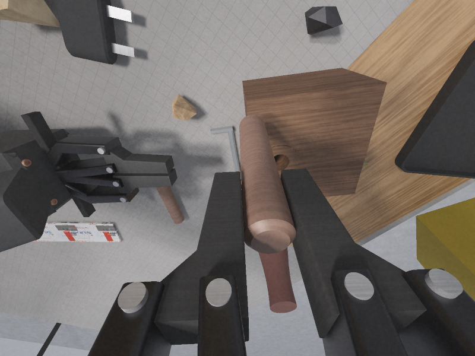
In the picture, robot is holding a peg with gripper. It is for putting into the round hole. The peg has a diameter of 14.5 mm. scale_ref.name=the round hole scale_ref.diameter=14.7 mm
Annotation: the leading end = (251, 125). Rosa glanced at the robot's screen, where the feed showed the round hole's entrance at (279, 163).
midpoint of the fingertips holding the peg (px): (260, 184)
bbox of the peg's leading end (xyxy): [242, 116, 260, 134]
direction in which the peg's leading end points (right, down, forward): [-0.02, -0.60, 0.80]
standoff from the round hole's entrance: 18.0 mm
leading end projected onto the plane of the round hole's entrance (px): (249, 115)

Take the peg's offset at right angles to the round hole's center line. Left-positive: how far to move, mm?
-10.3 mm

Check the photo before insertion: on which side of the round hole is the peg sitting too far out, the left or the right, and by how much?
The left, 10.3 mm

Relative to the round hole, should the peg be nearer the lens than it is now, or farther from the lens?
Farther

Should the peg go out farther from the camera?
Yes

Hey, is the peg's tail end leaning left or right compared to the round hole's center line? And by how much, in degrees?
1.1 deg left

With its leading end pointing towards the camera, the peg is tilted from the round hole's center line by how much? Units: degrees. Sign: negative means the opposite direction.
1.1
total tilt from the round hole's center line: 1.5 deg
